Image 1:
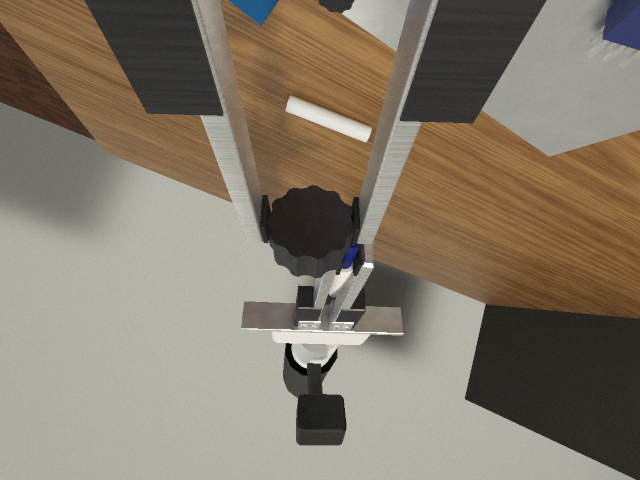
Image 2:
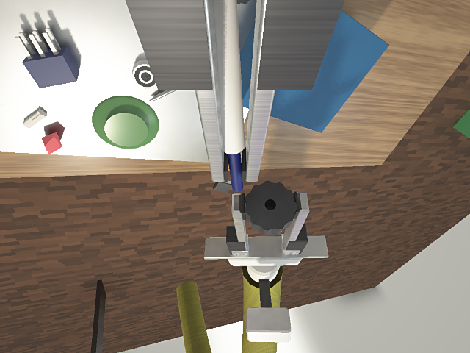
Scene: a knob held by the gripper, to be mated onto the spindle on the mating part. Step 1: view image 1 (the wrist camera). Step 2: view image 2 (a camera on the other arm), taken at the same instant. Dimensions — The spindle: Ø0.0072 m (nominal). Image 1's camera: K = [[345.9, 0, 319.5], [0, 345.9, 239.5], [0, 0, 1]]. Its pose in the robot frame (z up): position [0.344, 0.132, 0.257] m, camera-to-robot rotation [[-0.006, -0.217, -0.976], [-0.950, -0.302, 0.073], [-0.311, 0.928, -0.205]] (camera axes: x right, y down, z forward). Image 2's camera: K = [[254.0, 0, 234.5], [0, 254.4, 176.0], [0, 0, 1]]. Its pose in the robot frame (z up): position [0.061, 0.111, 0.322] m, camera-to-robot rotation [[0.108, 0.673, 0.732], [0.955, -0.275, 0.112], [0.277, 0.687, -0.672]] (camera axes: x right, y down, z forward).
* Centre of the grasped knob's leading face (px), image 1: (310, 241)
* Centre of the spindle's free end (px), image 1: (353, 241)
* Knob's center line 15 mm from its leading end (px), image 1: (310, 222)
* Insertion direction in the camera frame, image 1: [-0.03, 0.33, 0.94]
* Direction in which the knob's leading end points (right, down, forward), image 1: [-0.04, 0.51, 0.86]
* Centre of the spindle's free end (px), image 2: (237, 187)
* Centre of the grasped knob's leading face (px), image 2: (270, 204)
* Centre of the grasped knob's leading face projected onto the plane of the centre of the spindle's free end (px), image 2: (271, 193)
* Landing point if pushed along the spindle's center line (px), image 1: (309, 251)
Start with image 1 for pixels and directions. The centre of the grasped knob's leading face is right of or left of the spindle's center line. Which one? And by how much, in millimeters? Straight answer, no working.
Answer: Left, 19 mm
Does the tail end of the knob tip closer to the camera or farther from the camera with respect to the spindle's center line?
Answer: Farther
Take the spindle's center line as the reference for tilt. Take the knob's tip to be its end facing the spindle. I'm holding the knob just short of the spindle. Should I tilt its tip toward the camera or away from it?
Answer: Away from the camera.
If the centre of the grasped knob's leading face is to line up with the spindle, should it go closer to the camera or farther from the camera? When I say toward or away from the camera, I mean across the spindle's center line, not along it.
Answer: Farther
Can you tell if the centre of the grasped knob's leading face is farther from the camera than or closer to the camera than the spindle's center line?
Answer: Closer
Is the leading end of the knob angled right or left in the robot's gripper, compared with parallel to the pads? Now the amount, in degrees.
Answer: Left, 1 degree
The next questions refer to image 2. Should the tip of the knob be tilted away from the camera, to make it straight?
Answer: Yes
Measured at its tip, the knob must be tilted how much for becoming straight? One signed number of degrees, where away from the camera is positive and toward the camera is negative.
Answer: +11°
